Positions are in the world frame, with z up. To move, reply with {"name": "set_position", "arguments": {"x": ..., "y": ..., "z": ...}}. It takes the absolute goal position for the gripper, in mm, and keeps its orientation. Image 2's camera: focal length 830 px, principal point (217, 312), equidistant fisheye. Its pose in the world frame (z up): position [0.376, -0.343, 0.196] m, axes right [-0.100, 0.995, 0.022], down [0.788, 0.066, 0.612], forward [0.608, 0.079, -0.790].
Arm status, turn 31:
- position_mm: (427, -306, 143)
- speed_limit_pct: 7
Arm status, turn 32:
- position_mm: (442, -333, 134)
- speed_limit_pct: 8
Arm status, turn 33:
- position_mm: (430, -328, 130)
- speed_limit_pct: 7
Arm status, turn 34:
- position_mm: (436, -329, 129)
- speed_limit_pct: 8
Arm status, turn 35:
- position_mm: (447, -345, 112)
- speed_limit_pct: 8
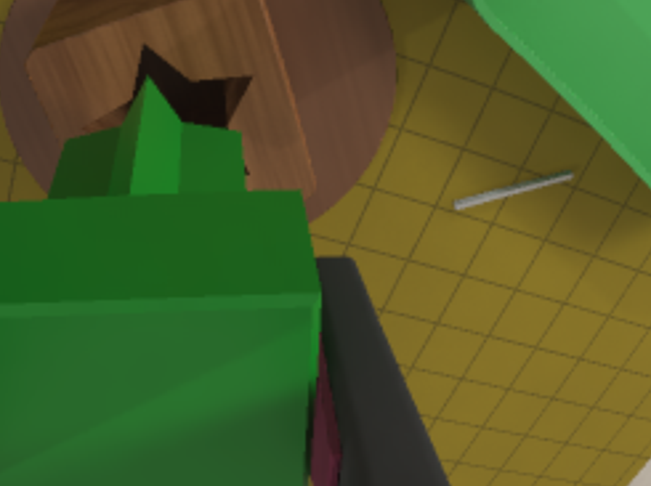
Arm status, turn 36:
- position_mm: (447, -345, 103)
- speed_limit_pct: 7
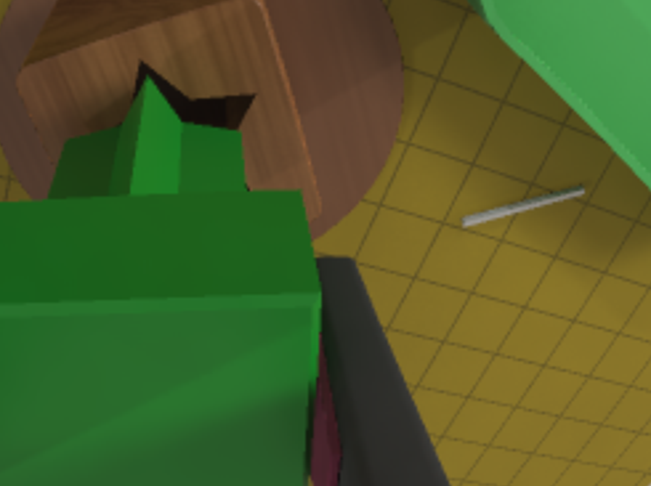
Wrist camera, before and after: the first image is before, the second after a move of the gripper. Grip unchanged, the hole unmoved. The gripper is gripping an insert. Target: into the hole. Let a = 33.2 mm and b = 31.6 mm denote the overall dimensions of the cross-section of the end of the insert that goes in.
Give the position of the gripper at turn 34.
(436, -329, 129)
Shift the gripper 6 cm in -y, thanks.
{"name": "set_position", "arguments": {"x": 447, "y": -405, "z": 103}}
